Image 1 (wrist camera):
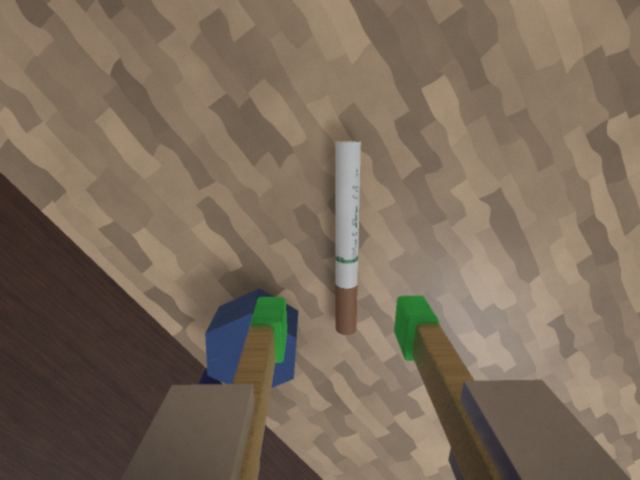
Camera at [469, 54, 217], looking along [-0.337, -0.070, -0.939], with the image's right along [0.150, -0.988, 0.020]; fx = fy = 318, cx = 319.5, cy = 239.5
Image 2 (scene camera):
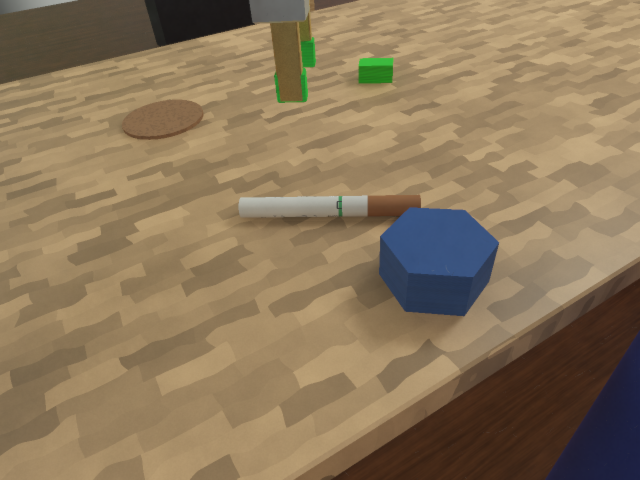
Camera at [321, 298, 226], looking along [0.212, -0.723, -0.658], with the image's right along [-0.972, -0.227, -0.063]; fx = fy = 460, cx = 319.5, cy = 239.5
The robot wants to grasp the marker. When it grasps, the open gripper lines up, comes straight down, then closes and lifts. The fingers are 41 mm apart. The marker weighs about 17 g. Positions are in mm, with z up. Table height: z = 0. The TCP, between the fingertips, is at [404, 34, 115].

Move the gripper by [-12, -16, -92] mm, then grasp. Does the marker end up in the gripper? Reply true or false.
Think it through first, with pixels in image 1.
Open fingertips: [318, 255] and [380, 255]
Their height above the table: 23 mm
Way in: clear.
Between the pads: nothing. They close 7 mm short of it.
Answer: false

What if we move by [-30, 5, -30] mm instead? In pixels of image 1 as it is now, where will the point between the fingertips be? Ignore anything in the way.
[314, 331]

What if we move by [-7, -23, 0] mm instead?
[394, 337]

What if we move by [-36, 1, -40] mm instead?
[321, 329]

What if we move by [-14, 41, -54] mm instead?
[254, 272]

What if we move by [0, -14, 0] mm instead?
[376, 319]

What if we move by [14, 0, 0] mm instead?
[347, 282]

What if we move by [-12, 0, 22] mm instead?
[339, 386]
